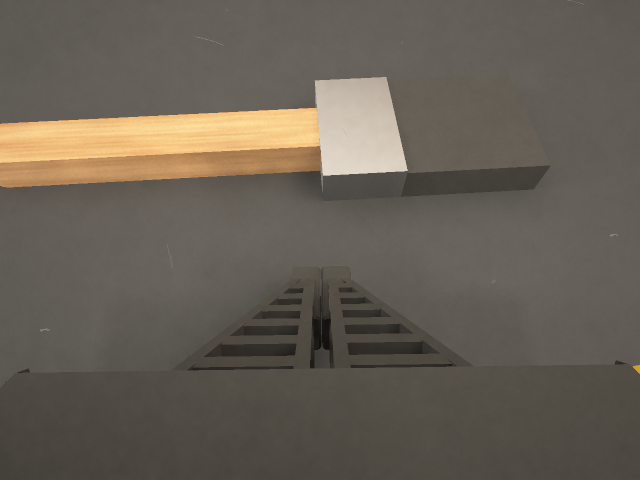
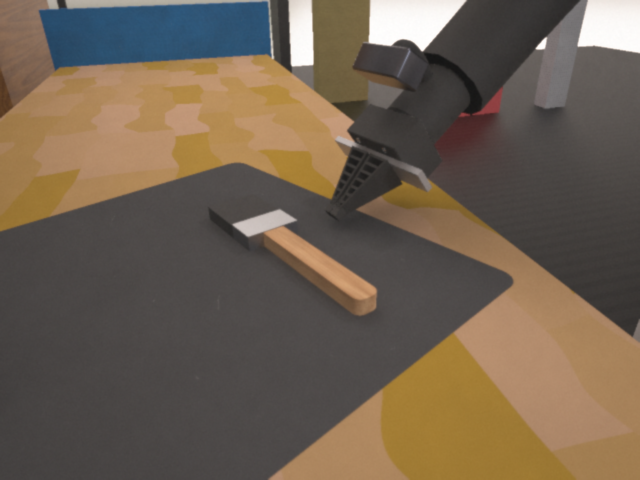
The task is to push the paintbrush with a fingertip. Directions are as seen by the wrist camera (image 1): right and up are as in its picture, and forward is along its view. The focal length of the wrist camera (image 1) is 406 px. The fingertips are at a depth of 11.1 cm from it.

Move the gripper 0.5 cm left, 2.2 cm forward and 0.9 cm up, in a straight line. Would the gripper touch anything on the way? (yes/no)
yes
